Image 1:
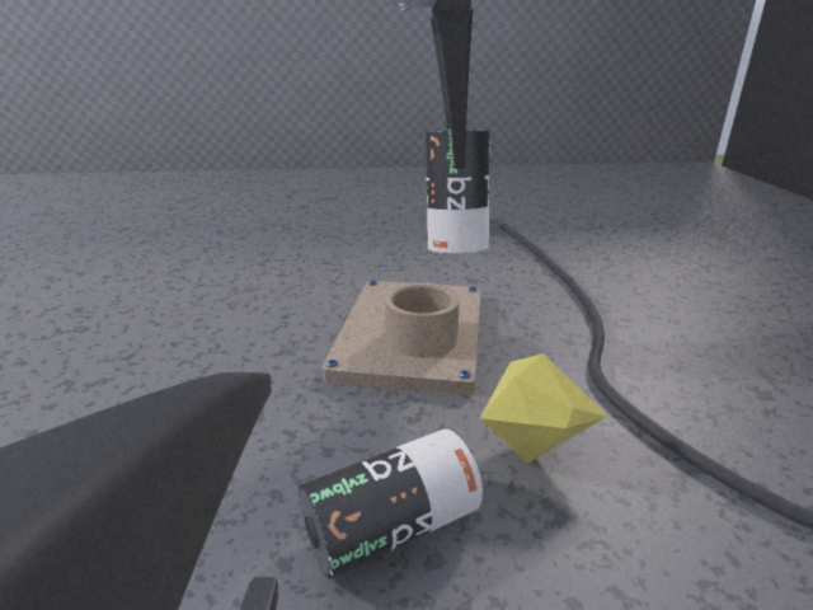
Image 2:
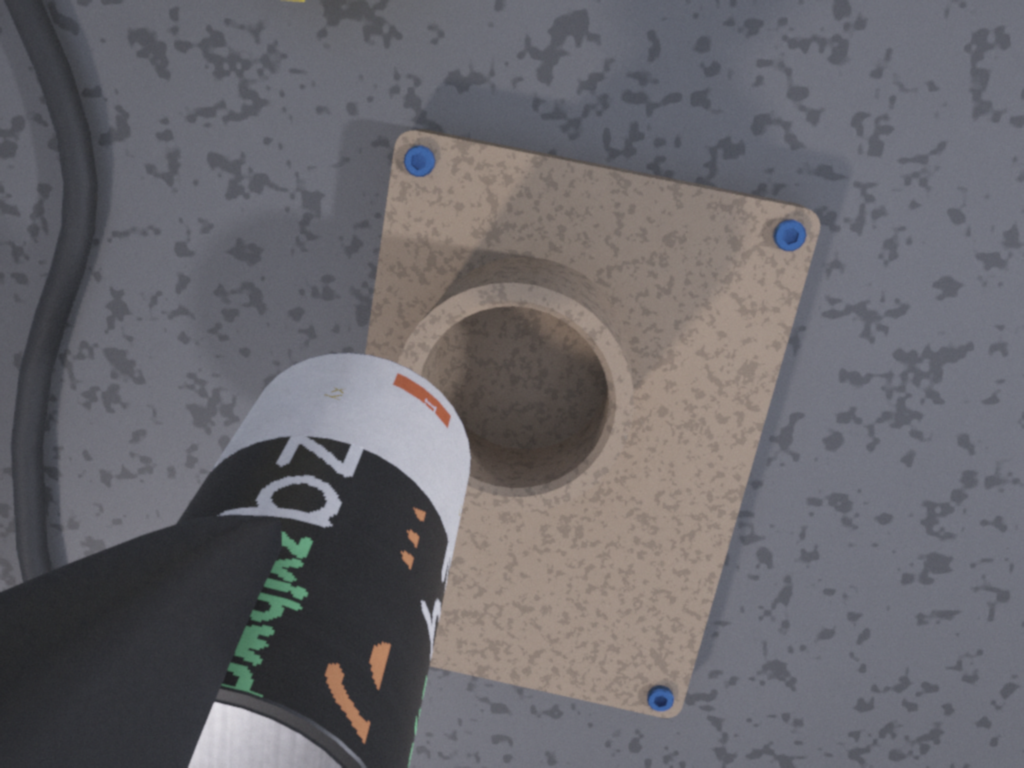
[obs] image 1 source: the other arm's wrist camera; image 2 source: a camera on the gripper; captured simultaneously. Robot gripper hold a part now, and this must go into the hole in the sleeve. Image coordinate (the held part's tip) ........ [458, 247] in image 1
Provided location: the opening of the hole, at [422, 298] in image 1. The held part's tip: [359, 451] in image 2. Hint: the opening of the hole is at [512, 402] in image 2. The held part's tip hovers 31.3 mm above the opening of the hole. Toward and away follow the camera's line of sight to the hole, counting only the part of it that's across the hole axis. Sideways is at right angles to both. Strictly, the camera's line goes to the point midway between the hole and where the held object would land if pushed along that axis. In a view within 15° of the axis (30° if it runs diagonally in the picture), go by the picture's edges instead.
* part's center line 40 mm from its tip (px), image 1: [457, 172]
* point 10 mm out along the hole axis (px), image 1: [422, 282]
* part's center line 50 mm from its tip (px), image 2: [249, 720]
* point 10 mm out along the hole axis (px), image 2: [506, 420]
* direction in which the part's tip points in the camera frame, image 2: [0.07, -0.46, 0.88]
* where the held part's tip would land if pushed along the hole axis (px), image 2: [404, 387]
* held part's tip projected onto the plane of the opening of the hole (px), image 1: [456, 299]
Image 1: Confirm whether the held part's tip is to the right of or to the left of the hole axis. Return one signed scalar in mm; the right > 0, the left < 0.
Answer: +19.5
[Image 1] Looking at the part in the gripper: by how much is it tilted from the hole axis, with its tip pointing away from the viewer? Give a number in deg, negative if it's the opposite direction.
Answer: -10.5
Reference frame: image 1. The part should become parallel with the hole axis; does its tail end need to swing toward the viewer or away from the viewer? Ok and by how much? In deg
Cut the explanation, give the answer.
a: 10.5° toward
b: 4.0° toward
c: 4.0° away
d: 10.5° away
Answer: a
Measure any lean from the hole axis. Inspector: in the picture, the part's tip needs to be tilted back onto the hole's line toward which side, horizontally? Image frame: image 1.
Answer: Left
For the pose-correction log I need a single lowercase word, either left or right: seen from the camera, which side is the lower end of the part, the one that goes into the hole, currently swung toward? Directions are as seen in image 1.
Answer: right
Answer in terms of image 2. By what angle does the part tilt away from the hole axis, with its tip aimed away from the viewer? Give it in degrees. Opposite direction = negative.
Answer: -8.9
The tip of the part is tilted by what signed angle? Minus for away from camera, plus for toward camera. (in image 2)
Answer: +8.9°
